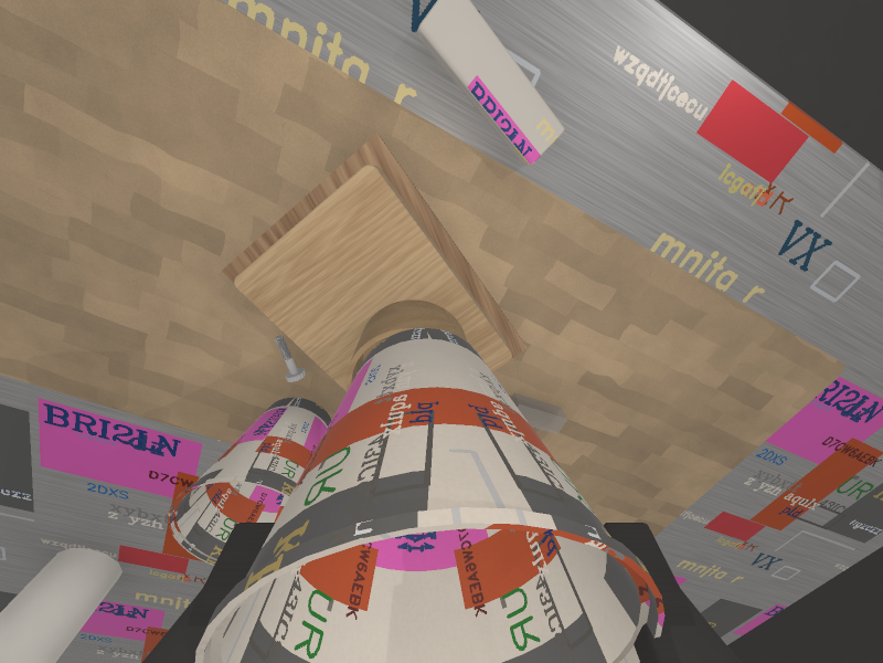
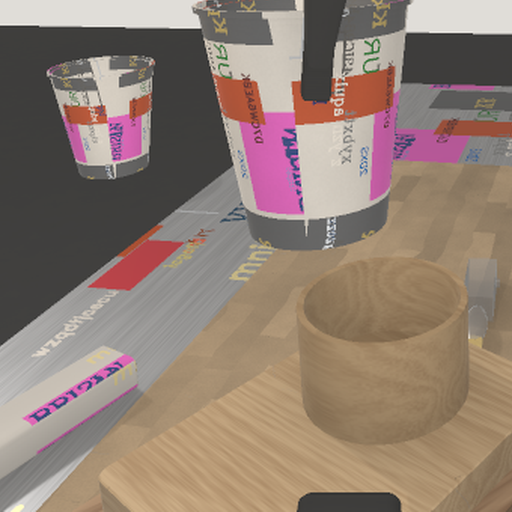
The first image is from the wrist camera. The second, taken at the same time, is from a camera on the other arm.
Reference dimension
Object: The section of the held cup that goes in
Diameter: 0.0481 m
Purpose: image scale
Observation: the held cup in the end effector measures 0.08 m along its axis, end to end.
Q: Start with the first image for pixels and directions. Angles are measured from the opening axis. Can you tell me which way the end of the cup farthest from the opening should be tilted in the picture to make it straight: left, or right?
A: Left
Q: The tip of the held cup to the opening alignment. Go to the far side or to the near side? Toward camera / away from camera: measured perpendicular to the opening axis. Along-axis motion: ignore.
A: Far side
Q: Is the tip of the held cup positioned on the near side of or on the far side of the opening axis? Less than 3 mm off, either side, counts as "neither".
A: Near side
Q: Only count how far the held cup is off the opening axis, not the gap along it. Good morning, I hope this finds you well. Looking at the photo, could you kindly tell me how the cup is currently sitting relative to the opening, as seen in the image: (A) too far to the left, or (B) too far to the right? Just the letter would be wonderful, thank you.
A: B
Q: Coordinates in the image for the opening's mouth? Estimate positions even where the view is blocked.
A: [411, 386]
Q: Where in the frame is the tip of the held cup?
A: [423, 386]
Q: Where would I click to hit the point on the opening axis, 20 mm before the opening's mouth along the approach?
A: [409, 413]
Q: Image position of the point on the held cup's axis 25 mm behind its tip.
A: [426, 433]
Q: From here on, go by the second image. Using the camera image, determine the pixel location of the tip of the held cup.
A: [319, 222]
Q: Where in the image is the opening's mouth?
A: [382, 297]
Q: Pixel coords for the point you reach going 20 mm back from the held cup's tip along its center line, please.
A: [316, 168]
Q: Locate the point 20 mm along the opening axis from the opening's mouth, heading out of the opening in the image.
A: [380, 246]
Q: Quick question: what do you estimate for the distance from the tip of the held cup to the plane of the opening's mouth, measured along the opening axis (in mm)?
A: 30
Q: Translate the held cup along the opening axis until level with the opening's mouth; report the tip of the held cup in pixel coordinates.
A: [324, 297]
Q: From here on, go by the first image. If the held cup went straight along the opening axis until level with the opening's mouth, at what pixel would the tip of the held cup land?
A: [423, 348]
